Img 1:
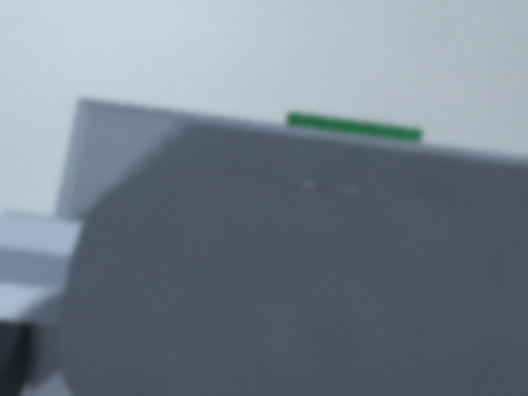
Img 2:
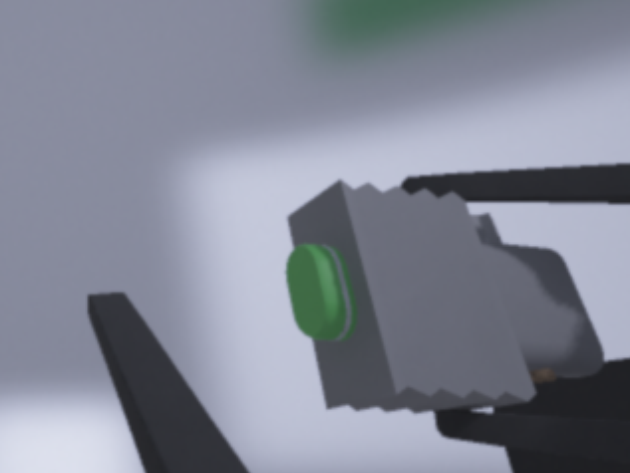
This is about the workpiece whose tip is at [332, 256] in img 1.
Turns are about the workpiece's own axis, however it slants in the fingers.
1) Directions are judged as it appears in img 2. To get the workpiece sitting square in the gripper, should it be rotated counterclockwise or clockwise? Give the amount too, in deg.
12° clockwise
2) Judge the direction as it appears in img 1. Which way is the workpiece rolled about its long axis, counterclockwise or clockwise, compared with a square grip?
Clockwise
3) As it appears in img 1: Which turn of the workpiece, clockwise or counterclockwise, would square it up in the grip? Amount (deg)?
12° counterclockwise
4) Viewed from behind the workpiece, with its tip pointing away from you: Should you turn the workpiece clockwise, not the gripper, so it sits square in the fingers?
No
